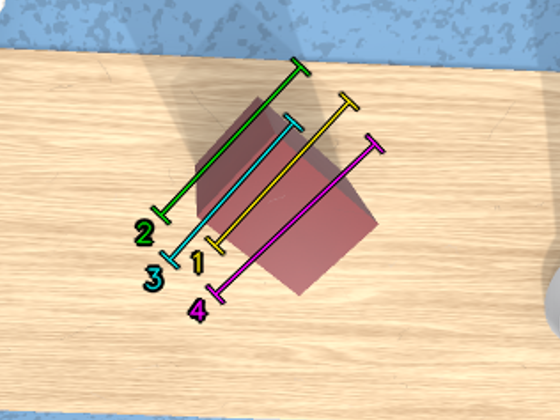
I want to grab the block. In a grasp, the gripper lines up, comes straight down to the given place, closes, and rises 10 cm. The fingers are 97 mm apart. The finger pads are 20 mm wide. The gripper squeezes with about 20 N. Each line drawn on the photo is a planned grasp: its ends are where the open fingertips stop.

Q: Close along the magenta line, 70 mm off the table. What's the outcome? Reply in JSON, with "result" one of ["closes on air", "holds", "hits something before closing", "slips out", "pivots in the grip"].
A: {"result": "closes on air"}
